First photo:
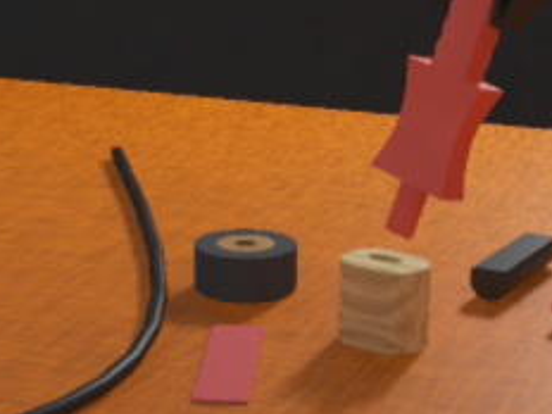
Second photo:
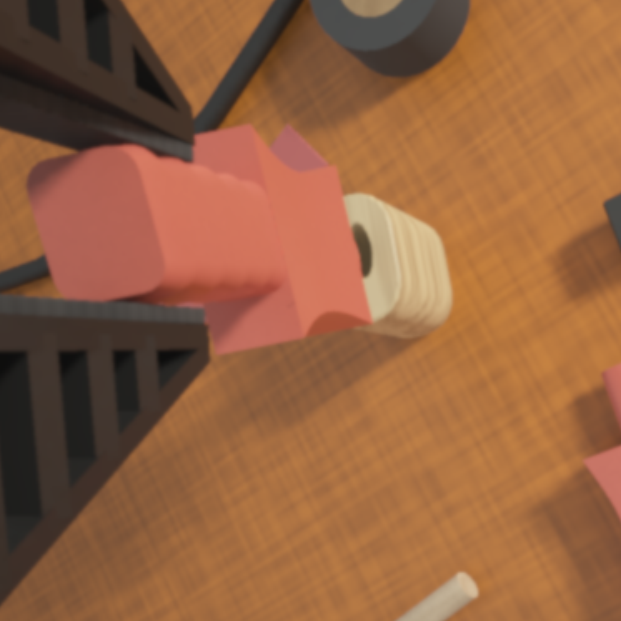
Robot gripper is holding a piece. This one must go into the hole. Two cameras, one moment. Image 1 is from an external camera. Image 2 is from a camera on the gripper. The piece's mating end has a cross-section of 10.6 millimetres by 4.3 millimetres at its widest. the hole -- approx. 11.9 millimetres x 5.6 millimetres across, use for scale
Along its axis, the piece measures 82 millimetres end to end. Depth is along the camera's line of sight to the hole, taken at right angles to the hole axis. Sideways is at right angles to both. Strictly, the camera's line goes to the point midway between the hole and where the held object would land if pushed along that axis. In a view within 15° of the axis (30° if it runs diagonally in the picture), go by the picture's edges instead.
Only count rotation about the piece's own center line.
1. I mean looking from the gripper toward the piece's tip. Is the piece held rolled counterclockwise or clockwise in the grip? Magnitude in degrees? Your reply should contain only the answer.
counterclockwise, 9°
